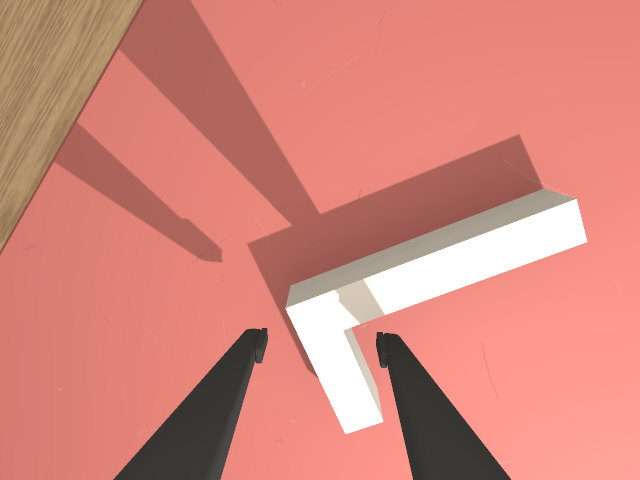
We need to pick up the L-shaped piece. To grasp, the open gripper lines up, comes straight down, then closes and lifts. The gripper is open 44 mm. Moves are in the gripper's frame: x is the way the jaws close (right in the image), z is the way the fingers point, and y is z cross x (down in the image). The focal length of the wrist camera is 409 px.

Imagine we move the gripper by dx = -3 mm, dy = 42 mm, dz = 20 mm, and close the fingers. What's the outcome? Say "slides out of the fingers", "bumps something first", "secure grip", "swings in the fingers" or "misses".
bumps something first

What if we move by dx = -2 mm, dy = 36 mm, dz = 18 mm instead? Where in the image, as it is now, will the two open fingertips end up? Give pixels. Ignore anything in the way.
(270, 383) and (363, 387)

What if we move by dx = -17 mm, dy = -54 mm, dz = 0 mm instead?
(221, 202) and (339, 205)

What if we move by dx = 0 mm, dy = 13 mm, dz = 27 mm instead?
(276, 331) and (368, 334)
